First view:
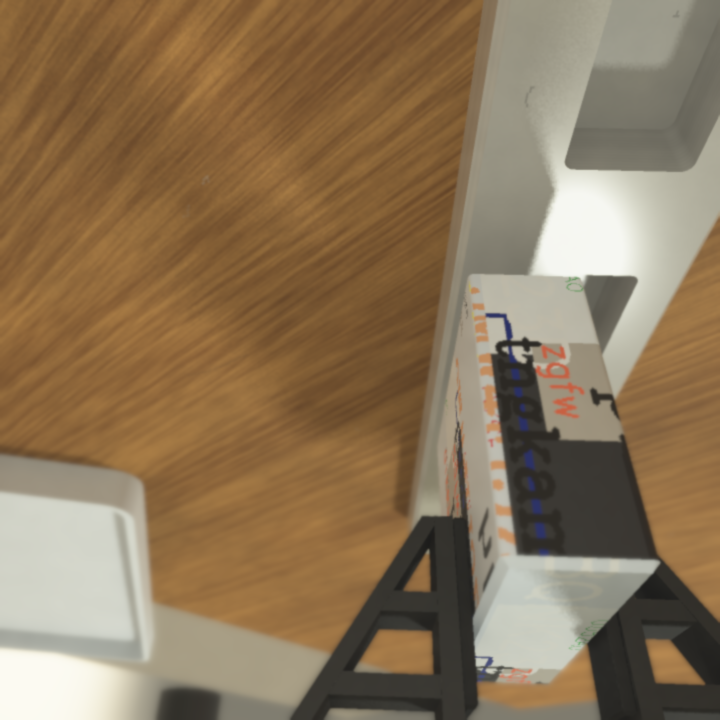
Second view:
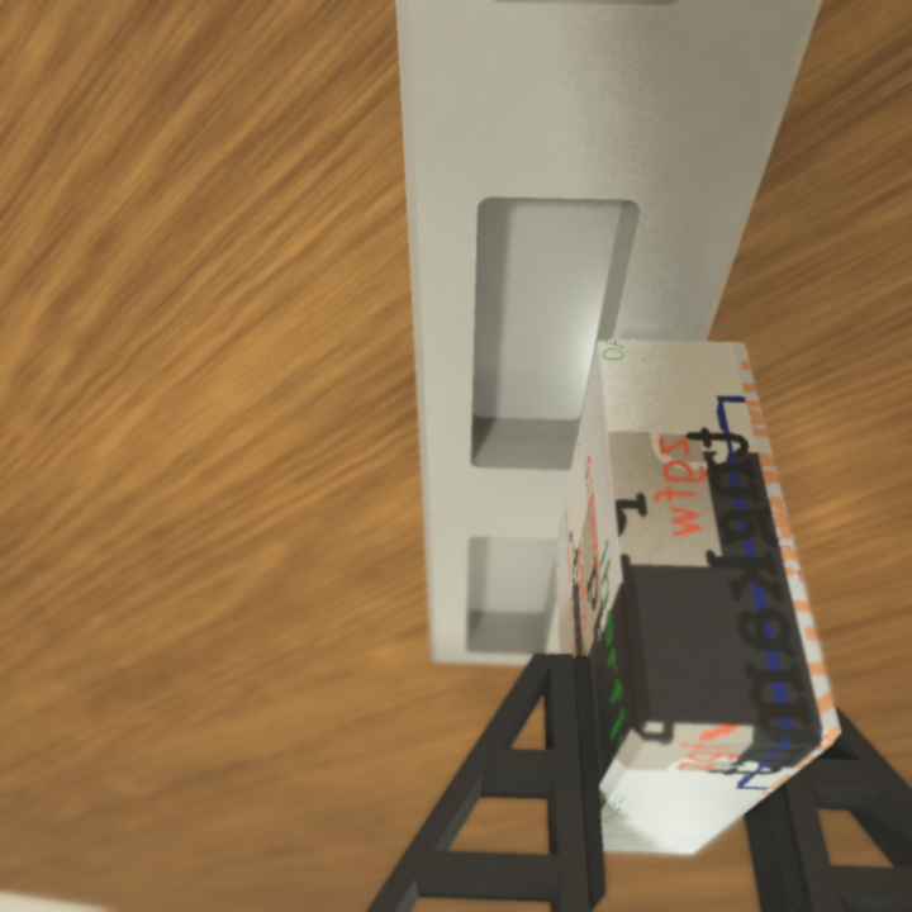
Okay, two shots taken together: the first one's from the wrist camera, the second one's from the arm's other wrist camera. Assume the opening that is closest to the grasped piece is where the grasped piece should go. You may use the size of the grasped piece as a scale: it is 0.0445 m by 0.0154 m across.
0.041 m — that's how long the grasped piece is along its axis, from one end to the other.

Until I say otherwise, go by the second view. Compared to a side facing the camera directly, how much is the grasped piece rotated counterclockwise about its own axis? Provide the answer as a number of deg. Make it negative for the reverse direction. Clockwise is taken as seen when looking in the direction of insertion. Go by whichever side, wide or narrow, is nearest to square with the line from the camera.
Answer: -14.0
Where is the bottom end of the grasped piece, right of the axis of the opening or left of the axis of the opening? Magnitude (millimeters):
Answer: 10 mm right
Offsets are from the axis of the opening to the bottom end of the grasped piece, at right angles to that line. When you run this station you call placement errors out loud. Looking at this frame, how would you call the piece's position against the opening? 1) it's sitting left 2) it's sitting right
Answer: 2
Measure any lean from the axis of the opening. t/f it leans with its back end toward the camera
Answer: false
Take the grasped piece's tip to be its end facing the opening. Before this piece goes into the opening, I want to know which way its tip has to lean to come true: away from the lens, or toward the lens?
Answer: Away from the lens
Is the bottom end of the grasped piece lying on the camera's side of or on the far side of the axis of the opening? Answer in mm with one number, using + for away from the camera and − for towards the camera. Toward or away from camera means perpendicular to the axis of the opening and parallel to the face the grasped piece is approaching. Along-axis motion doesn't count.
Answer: 11
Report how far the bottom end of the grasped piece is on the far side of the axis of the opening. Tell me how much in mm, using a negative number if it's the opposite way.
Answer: 11
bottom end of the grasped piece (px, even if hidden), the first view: (496, 372)
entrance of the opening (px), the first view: (550, 365)
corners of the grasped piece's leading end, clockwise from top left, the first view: (473, 274), (573, 276), (514, 444), (441, 442)
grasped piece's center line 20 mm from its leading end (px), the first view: (511, 481)
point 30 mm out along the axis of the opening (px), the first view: (580, 520)
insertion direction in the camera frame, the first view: [0.03, -0.79, 0.62]
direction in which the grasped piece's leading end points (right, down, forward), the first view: [0.03, -0.77, 0.64]
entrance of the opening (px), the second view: (540, 358)
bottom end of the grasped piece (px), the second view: (632, 459)
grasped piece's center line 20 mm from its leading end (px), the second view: (650, 604)
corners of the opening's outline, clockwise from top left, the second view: (477, 196), (642, 200), (584, 470), (470, 467)
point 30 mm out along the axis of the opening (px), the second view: (549, 568)
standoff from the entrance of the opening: 9 mm
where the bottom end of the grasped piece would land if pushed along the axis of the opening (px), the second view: (626, 407)
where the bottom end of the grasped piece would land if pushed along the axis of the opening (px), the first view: (491, 332)
